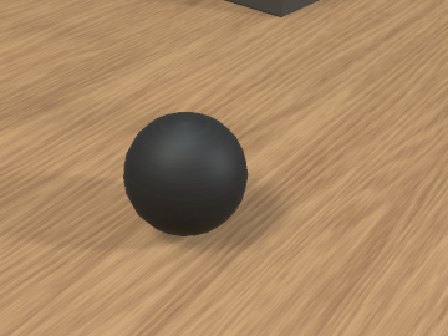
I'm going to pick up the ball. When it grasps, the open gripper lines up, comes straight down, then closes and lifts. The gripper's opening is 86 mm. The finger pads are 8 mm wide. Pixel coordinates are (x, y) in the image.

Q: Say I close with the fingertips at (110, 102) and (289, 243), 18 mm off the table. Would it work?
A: Yes.
